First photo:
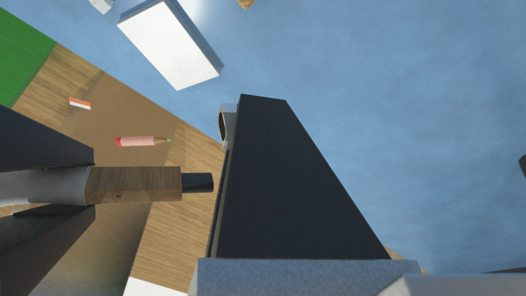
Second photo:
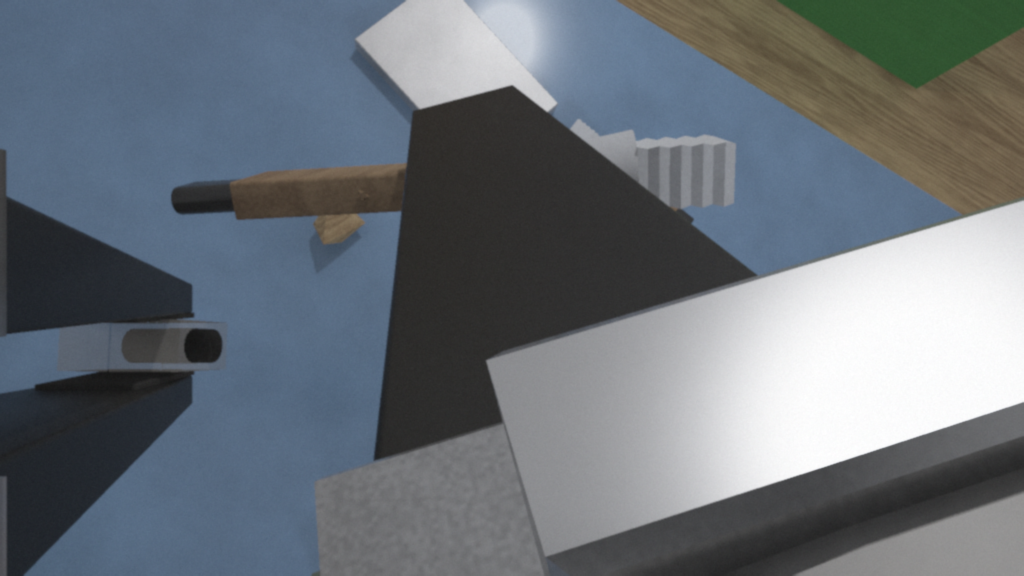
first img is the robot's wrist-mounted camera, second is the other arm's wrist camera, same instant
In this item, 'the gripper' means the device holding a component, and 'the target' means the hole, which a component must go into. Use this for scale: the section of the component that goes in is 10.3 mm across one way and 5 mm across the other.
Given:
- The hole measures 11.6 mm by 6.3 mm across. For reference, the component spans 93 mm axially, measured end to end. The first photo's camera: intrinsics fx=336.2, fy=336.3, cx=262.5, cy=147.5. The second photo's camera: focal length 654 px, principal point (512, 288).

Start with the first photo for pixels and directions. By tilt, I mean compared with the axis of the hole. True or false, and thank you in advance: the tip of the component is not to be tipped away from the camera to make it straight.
False
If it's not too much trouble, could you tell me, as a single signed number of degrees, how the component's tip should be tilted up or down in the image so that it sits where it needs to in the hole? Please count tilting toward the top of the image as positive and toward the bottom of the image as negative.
+2°
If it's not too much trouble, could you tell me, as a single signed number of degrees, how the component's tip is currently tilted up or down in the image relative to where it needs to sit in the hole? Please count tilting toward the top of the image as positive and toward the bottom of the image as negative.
-2°
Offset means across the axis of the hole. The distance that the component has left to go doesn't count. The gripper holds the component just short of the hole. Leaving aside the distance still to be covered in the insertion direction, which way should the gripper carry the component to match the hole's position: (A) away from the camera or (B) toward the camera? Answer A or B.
B
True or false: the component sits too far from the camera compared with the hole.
True
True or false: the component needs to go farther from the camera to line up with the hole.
False
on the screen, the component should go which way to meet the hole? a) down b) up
b
